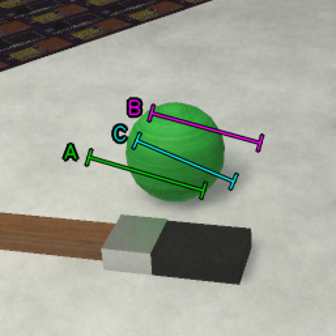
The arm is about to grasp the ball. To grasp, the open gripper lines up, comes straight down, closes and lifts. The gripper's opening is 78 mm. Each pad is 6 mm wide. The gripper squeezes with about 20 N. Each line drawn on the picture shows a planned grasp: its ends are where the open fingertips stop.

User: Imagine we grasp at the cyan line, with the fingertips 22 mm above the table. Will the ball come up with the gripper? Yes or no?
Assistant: Yes
